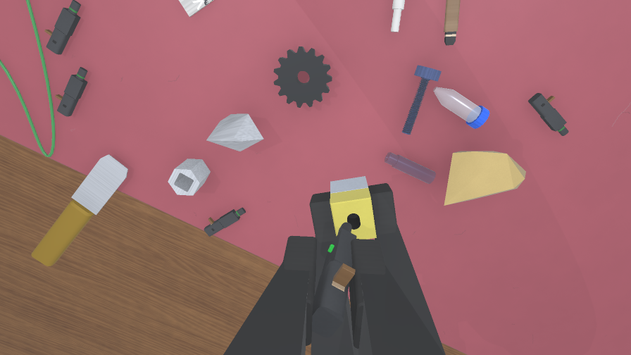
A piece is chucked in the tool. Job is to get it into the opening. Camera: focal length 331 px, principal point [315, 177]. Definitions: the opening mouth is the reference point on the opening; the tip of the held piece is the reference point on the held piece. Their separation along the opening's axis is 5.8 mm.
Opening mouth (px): [353, 221]
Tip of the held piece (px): [345, 228]
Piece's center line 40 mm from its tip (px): [327, 309]
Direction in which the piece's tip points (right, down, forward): [0.20, -0.40, 0.89]
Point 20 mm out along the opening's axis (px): [357, 250]
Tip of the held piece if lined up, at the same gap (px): [354, 228]
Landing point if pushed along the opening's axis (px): [344, 221]
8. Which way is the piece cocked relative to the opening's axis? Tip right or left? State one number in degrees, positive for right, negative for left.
9
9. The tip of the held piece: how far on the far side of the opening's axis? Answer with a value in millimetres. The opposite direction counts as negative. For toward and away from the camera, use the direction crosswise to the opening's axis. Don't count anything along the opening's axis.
0
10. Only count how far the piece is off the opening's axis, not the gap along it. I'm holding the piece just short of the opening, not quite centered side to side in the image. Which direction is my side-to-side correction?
Rightward.
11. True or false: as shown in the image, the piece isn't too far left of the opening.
False
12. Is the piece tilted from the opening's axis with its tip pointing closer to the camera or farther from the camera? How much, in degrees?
Closer, 3 degrees
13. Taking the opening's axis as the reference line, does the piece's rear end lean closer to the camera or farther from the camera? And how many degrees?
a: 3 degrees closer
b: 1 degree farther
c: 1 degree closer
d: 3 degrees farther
d
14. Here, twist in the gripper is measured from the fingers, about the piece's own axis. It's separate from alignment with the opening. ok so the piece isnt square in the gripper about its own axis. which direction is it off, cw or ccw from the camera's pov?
cw
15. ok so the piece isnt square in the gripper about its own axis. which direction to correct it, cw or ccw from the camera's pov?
ccw
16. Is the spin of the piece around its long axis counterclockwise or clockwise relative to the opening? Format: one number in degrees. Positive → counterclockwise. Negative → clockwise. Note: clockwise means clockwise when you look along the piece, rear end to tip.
-37
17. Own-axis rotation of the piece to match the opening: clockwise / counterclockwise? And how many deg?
Counterclockwise, 37 degrees
